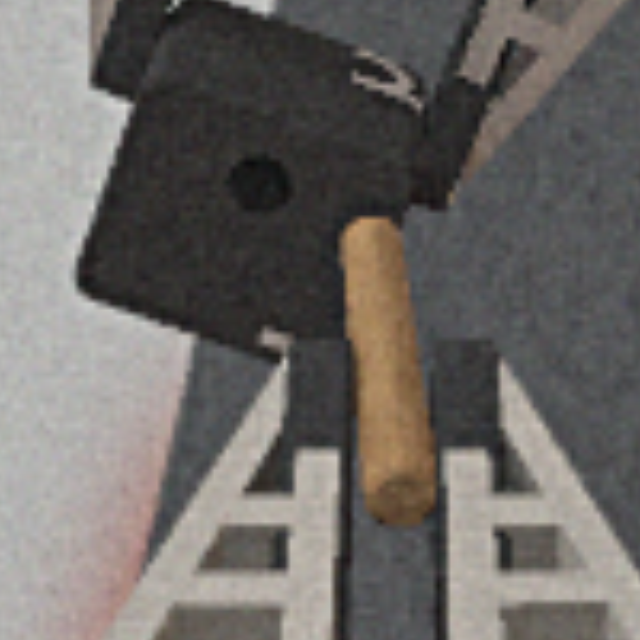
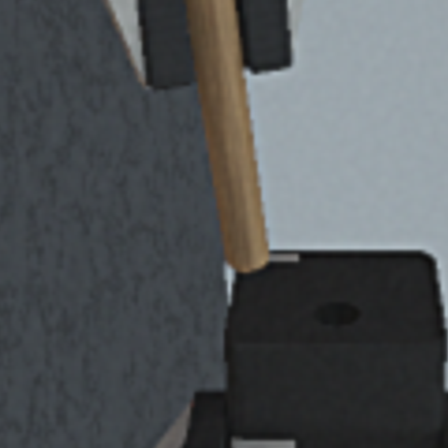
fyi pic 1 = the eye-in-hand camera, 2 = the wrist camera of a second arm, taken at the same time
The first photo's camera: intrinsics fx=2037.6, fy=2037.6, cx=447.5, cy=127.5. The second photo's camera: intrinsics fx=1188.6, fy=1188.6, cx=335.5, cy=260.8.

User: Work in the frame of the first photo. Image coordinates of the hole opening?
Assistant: (260, 185)
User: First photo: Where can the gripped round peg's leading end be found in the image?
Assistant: (371, 240)
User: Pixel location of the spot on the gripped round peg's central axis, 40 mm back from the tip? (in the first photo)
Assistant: (399, 478)
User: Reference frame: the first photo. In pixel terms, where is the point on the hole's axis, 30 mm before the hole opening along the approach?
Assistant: (218, 347)
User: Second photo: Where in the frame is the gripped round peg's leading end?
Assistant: (248, 262)
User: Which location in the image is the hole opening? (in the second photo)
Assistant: (336, 313)
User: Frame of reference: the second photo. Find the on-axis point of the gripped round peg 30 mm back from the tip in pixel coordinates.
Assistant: (212, 20)
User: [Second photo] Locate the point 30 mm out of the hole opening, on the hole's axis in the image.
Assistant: (336, 80)
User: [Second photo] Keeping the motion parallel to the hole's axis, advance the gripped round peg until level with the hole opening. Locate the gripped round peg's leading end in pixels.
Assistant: (251, 324)
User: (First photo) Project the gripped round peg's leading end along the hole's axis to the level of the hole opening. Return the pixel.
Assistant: (376, 199)
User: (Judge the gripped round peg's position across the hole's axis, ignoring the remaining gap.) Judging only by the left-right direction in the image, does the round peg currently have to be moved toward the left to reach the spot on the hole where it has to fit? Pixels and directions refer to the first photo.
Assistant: Yes
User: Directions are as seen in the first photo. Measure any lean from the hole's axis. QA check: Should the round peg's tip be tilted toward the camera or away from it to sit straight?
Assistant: The tip should be tilted 3° toward the camera.
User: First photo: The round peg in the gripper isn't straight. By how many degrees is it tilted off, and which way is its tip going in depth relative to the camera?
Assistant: 3°, tip away from the camera
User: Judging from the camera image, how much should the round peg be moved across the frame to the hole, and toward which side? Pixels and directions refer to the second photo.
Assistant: 10.5 mm toward the right
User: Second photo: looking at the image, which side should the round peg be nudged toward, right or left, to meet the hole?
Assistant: right
